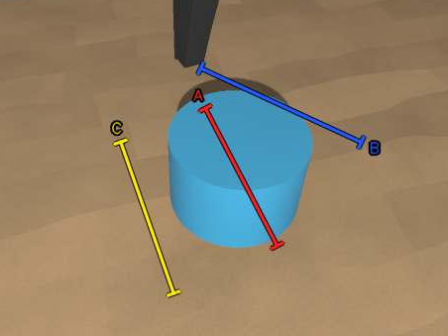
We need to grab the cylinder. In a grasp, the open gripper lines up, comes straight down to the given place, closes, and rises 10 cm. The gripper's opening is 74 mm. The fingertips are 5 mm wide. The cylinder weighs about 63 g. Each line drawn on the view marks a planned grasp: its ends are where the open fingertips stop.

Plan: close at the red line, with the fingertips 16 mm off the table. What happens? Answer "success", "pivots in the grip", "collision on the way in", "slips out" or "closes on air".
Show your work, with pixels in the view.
Open fingertips: (205, 108) and (277, 245)
Way in: clear.
The fingers overlap it by 17 mm from their tips.
Width at the pads: 51 mm
Once gripped, the pads press on it head-on.
Weight: about 63 g
Center of mass: (236, 165), 1 mm horizontally from the middle of where it's gripped
The pads can hold that.
Answer: success
